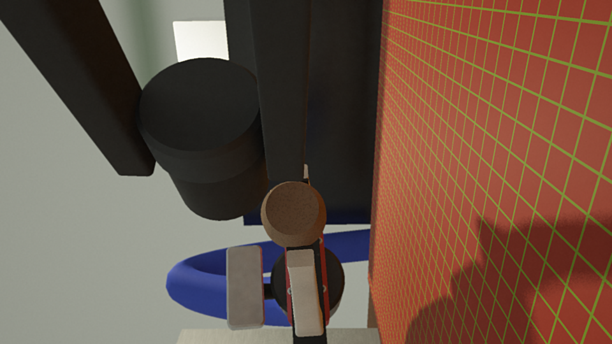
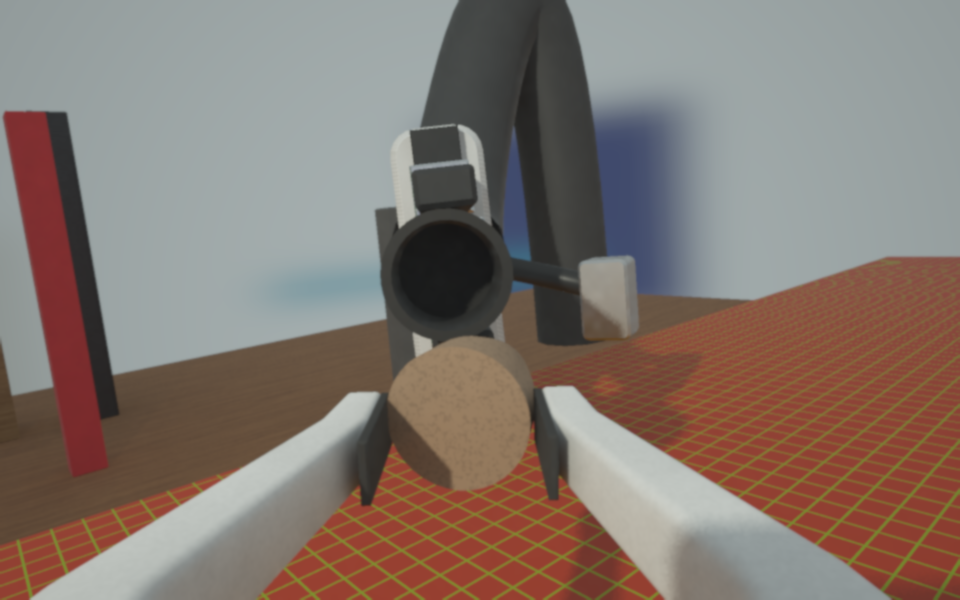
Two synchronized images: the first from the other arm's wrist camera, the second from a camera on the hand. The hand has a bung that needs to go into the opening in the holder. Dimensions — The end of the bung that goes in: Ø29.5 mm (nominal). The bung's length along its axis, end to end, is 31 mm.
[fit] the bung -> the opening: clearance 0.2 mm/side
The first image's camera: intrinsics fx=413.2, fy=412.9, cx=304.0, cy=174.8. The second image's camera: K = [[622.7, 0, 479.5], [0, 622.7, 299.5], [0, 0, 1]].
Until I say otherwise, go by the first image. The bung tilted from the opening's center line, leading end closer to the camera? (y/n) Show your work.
Leading end at (292, 208)
30 mm back along its center line: (294, 216)
If it were straight, that would be at (292, 234)
The difference has a component of 16.0 px farther from the camera
At about 1.94 px/mm, that's 16.0 / 1.94 = 8.2 mm
Its tail end leans asin(8.2 / 30) = 16° that way, so its leading end points closer to the camera
Answer: yes
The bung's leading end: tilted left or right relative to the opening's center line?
left
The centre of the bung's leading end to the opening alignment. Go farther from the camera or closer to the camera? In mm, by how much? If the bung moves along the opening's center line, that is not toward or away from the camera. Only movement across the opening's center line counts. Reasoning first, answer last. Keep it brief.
Leading end at (292, 208), opening at (224, 179)
Gap along the axis ≈ 10.3 mm
Pushed straight in, it lands at (292, 197)
Its miss has a component of 28.9 px closer to the camera
Scale that way ≈ 2.23 px/mm
Offset = 28.9 / 2.23 = 13.0 mm
Answer: farther, 13.0 mm
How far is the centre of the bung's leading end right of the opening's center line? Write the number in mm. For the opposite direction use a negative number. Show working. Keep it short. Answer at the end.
Leading end at (292, 208), opening at (224, 179)
Gap along the axis ≈ 10.3 mm
Pushed straight in, it lands at (292, 197)
Its miss has a component of 63.9 px right
Scale that way ≈ 2.53 px/mm
Offset = 63.9 / 2.53 = 25.3 mm
Answer: 25.3
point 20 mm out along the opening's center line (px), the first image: (231, 200)
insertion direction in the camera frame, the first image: [0.02, -0.48, -0.88]
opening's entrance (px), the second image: (447, 275)
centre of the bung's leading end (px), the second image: (487, 380)
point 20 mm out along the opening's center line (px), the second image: (447, 280)
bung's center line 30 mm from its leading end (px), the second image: (457, 418)
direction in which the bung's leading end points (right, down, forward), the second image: [0.22, -0.14, 0.96]
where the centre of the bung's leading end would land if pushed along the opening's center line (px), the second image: (484, 372)
